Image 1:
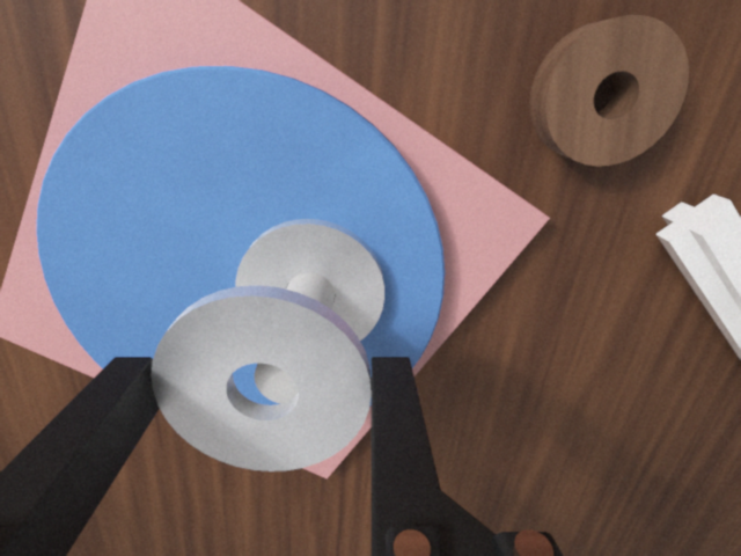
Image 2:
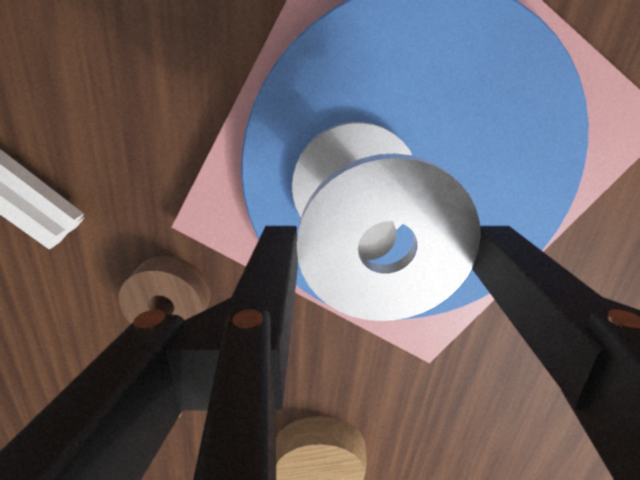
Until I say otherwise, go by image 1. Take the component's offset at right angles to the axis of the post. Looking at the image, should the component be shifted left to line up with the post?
No
